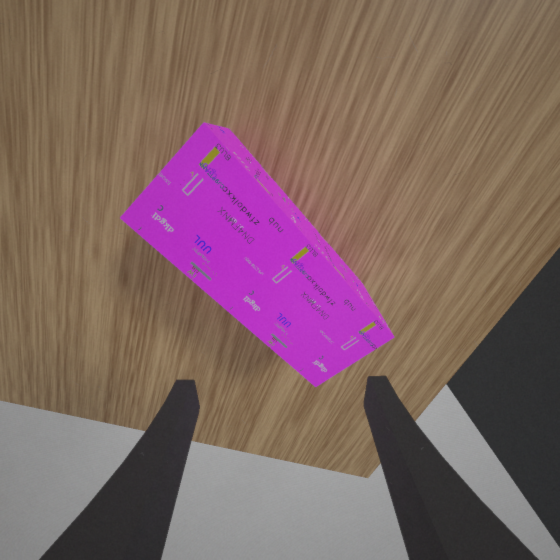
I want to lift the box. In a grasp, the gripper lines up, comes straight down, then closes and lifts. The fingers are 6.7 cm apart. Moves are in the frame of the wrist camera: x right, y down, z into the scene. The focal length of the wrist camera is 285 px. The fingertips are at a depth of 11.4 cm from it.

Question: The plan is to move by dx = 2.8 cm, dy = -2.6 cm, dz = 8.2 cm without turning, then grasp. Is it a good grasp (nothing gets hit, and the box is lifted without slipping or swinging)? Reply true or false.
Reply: false

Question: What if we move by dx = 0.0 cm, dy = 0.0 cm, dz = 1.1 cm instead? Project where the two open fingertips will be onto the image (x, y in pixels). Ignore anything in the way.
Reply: [204, 382] and [357, 379]

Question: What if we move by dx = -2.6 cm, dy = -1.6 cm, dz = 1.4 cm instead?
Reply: [147, 345] and [297, 343]
